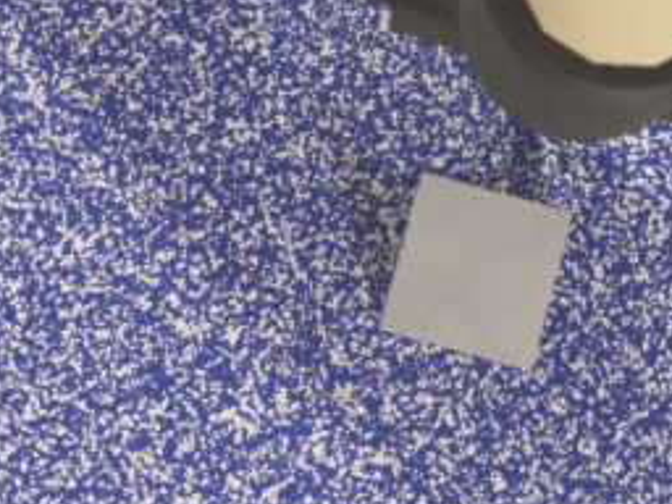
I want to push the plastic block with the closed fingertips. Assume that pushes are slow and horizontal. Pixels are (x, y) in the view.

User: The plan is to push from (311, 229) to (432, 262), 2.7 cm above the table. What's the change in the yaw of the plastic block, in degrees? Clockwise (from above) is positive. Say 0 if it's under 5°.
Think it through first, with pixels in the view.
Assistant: In the view, it goes mostly right.
The center of mass is at (471, 273).
The push's line passes through the center of mass.
Pushing right, through the center of mass, slides it with almost no turn.
Answer: 0
